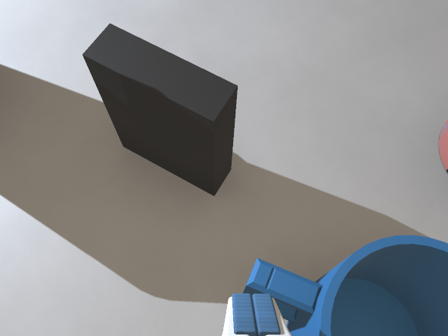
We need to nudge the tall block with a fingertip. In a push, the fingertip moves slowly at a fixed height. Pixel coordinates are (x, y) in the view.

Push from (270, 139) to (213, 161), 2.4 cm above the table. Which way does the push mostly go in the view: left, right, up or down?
left

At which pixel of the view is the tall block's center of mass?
(169, 122)

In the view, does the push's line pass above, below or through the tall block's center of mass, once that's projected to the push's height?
Below it

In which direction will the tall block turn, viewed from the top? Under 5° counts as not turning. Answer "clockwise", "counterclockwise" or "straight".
clockwise
